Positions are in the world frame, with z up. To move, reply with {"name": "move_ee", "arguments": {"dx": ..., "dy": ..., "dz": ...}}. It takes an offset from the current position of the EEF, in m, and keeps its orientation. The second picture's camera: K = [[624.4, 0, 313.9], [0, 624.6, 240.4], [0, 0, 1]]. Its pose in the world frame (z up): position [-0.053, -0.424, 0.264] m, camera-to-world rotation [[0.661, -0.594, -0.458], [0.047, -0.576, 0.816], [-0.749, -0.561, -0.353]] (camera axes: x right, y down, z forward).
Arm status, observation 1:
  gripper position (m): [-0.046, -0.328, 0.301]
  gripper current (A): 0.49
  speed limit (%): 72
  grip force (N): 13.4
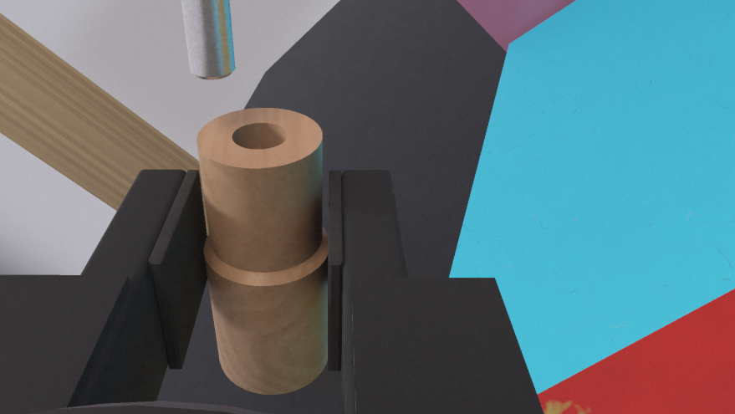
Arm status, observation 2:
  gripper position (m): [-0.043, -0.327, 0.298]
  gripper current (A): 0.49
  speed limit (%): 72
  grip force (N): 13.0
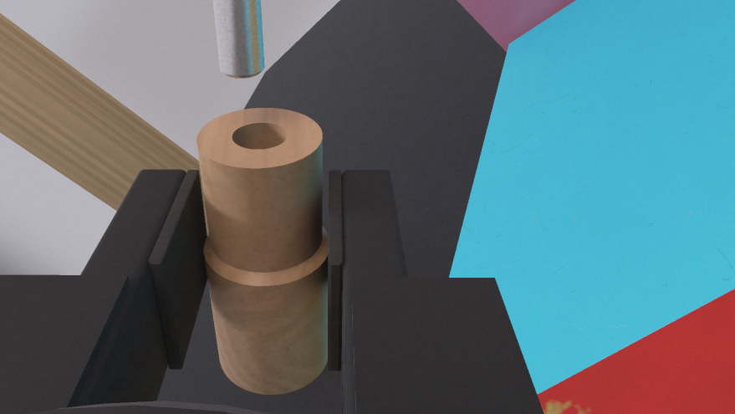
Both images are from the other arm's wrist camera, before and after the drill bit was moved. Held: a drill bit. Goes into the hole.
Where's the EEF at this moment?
[-0.043, -0.327, 0.298]
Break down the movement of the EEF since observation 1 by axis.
[0.003, 0.001, -0.003]
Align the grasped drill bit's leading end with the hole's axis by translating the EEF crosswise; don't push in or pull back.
{"name": "move_ee", "arguments": {"dx": 0.001, "dy": 0.000, "dz": -0.002}}
